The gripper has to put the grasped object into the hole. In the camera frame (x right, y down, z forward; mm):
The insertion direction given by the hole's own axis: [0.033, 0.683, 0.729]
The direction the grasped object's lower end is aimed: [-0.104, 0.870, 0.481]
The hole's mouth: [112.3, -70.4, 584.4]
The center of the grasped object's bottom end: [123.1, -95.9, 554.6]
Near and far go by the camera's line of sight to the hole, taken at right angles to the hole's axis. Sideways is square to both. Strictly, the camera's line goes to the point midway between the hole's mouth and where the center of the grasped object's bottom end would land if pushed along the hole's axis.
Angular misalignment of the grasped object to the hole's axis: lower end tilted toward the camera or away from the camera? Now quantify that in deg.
19.2° toward

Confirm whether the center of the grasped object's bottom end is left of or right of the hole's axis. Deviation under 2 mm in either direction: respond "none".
right

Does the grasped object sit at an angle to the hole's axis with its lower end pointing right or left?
left
